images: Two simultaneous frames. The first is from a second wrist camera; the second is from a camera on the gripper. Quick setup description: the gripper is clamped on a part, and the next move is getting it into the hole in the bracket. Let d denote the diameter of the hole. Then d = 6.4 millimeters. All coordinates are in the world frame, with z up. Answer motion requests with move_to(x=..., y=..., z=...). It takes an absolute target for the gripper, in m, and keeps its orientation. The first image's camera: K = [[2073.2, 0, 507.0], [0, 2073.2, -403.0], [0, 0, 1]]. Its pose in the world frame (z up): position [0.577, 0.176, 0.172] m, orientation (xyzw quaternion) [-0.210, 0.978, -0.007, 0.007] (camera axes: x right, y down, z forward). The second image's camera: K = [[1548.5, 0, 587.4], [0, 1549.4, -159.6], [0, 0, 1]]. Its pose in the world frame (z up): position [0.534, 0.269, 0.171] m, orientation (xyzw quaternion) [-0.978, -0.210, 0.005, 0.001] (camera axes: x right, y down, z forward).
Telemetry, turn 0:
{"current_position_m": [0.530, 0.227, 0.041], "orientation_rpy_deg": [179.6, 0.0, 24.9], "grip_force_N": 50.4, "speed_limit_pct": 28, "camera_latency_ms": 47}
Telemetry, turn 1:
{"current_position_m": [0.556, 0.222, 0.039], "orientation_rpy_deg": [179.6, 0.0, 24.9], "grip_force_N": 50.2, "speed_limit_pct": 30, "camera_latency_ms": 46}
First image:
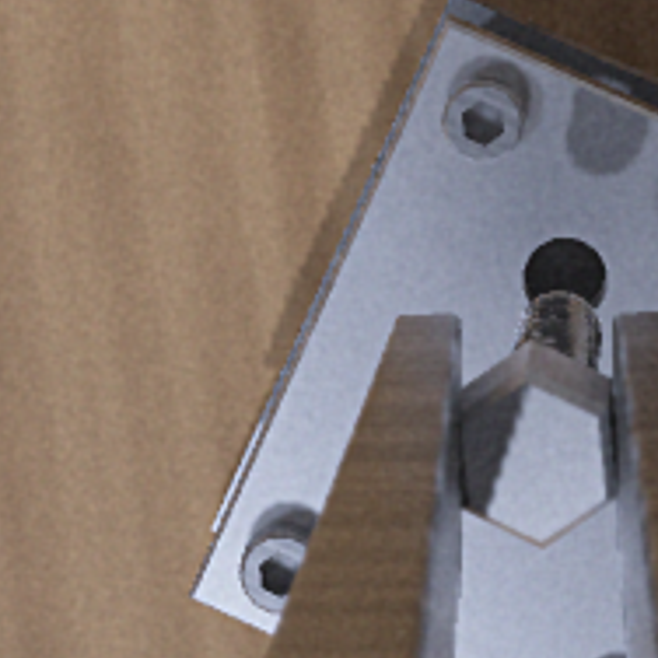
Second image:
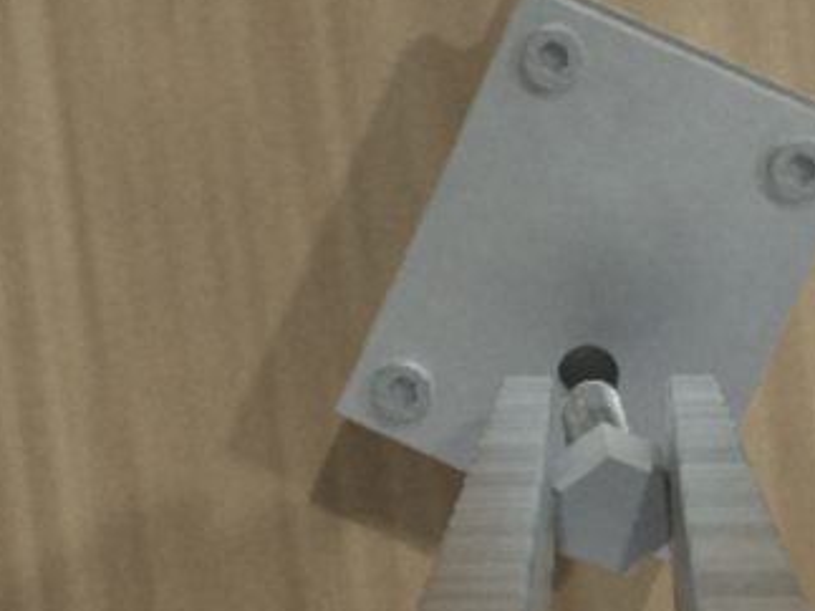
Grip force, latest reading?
50.2 N
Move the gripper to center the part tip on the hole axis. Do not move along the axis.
move_to(x=0.556, y=0.221, z=0.039)
